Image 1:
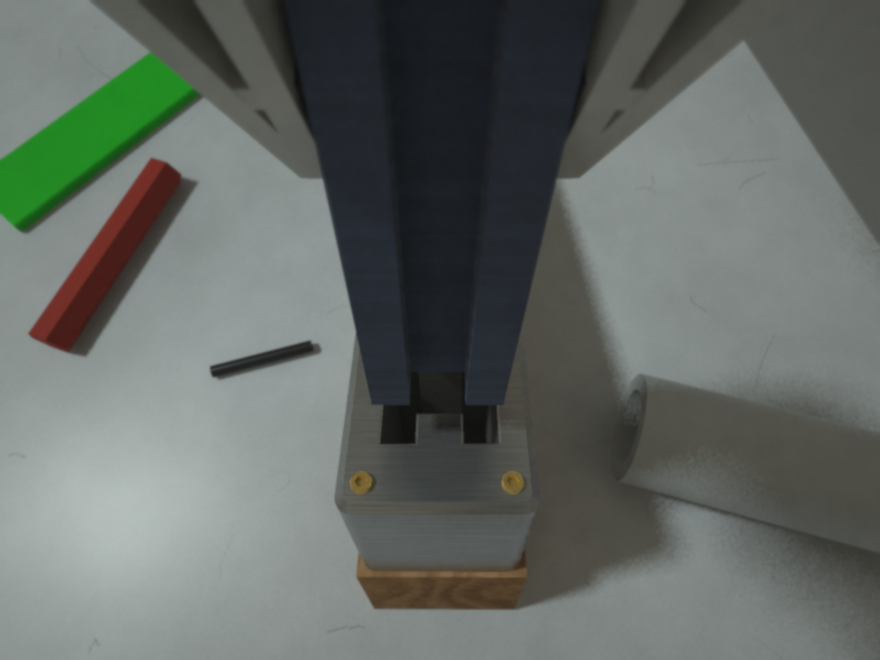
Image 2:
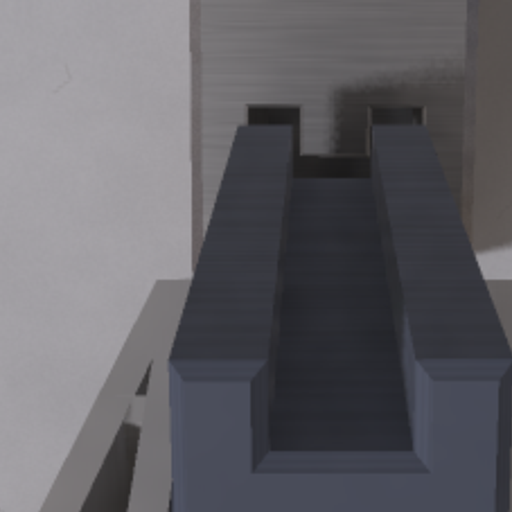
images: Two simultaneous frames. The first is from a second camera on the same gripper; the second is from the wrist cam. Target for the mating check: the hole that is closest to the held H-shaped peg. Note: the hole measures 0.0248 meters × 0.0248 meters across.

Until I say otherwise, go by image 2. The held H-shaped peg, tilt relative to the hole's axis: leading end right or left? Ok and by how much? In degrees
2 degrees left
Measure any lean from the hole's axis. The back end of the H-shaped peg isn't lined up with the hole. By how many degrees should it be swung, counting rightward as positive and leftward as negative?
-2°
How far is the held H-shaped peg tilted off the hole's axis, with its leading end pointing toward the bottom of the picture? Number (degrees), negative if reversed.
-4
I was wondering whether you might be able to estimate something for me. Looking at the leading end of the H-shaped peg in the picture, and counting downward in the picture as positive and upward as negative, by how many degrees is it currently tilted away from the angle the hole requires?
-4°
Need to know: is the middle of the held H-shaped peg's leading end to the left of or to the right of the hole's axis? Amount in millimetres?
0 mm
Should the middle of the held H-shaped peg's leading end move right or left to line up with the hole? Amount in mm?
0 mm
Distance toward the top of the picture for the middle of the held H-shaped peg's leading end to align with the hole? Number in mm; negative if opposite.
0
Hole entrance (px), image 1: (439, 391)
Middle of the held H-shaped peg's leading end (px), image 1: (437, 352)
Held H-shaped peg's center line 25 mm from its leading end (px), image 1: (438, 271)
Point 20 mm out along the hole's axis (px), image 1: (437, 336)
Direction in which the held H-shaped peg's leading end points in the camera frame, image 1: [-0.01, 0.56, 0.83]
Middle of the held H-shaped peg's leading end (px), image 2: (331, 213)
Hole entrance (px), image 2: (334, 194)
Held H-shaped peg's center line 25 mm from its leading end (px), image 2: (333, 267)
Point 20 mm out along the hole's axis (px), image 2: (331, 220)
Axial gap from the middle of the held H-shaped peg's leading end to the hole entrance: 15 mm
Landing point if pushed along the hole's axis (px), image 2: (334, 194)
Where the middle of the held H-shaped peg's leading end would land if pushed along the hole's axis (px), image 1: (439, 391)
